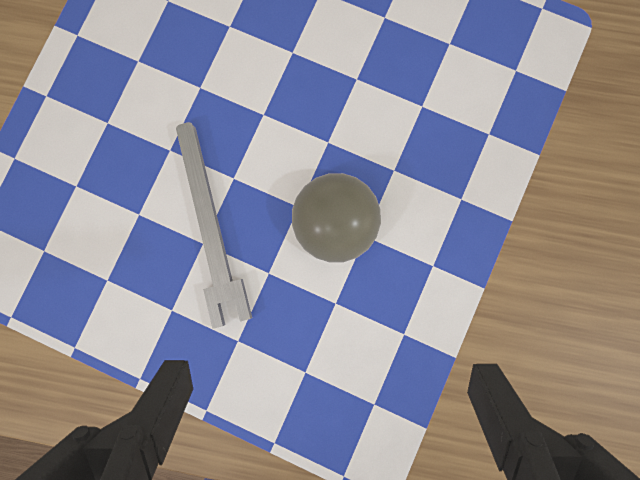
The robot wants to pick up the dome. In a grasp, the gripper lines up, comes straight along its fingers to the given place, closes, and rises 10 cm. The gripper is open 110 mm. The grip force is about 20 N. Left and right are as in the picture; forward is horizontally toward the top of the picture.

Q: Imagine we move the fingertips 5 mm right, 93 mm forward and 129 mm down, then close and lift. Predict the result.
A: It slips out of the fingers as they lift.

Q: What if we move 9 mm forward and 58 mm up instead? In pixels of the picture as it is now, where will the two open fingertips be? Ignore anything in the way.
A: (109, 400) and (554, 407)

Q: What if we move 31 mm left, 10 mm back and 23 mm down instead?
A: (142, 383) and (383, 386)
